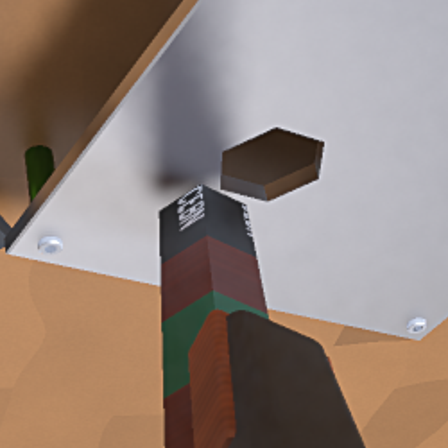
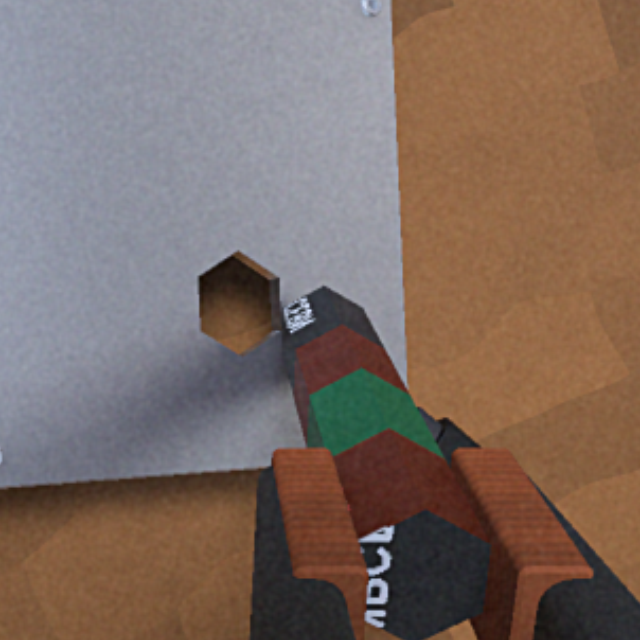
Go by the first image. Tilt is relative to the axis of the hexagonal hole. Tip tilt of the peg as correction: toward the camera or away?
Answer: As correction, the tip should be tilted 34° toward the camera.
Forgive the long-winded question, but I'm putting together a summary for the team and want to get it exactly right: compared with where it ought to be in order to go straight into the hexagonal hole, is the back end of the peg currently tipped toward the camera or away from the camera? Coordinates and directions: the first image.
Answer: Toward
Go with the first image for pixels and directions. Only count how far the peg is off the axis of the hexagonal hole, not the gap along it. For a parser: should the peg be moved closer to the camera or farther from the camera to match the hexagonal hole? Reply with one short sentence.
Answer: It should be moved closer to the camera.
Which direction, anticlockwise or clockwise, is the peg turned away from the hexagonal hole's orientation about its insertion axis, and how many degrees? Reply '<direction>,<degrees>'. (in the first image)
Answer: anticlockwise,2
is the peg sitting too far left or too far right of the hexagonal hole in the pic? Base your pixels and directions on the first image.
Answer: too far left
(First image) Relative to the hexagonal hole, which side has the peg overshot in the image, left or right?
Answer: Left
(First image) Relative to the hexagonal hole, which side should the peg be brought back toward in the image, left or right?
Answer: Right
